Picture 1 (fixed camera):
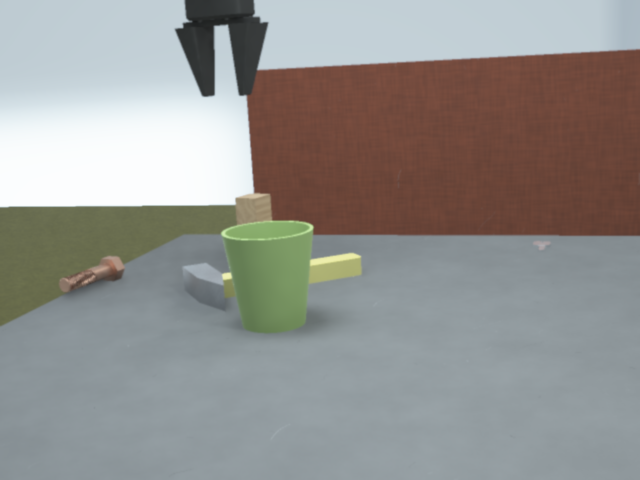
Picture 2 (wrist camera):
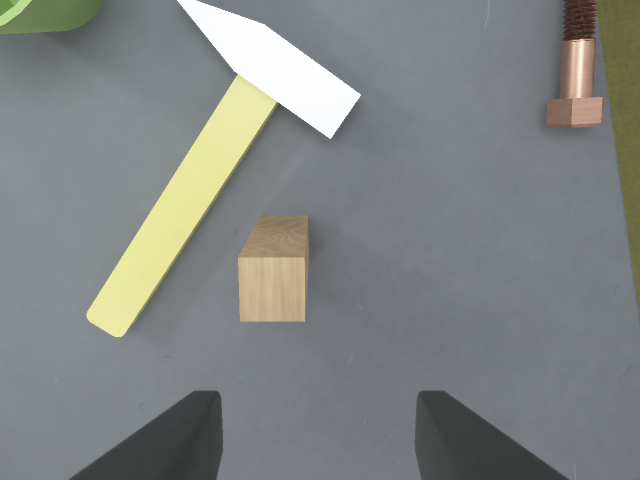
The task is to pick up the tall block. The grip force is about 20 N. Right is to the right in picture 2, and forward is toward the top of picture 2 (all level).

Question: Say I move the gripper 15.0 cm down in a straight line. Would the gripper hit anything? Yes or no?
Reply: Yes
